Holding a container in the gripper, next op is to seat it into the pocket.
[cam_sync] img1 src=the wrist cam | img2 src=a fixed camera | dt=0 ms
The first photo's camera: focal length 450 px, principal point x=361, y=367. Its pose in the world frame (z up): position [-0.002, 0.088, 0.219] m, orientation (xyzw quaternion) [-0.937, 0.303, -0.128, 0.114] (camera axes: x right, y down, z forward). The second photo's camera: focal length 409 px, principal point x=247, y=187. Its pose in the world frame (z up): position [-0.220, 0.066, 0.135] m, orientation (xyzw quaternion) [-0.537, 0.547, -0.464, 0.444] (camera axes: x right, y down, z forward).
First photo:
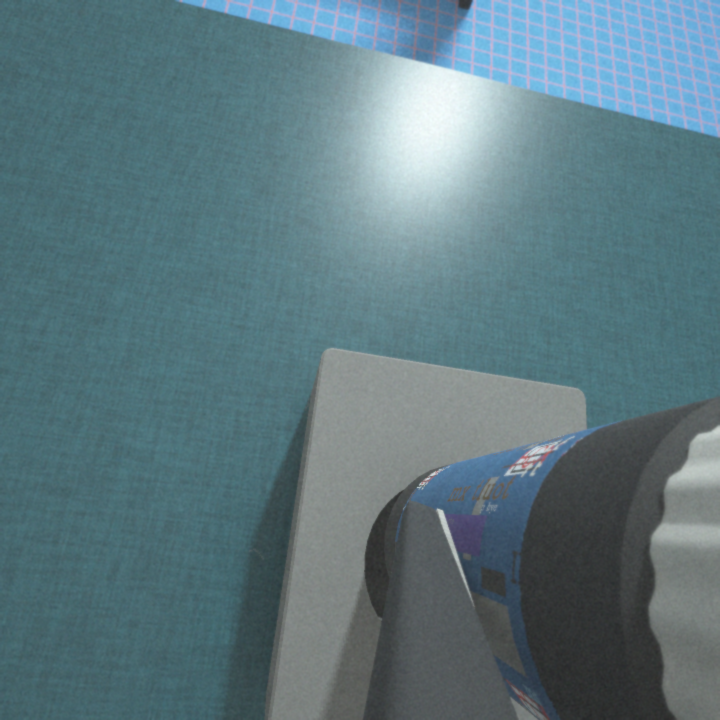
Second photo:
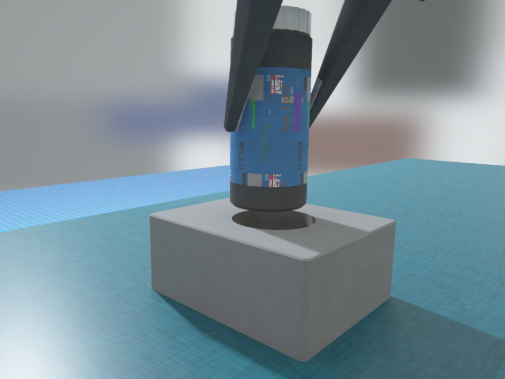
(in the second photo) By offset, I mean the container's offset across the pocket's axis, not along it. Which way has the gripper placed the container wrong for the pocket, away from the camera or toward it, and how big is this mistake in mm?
Away from the camera, 4.8 mm.
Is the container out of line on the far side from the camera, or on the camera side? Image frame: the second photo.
On the far side from the camera, 4.8 mm.
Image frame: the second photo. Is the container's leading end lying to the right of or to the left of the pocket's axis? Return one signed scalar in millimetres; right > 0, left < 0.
-3.8
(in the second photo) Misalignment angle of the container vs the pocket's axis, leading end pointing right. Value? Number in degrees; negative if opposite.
0
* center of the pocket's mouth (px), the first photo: x=445, y=564
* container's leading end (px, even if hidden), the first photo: x=460, y=546
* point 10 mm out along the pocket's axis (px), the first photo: x=457, y=567
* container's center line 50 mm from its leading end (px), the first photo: x=554, y=566
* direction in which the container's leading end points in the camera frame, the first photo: [-0.17, 0.29, 0.94]
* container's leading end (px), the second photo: x=267, y=203
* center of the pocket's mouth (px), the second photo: x=273, y=218
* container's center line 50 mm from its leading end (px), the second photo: x=269, y=124
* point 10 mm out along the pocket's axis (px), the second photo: x=274, y=202
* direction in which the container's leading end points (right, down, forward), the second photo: [-0.01, 0.98, 0.17]
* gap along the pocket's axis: 8.2 mm
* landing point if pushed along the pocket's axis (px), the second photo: x=267, y=216
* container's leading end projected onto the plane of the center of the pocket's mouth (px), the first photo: x=450, y=544
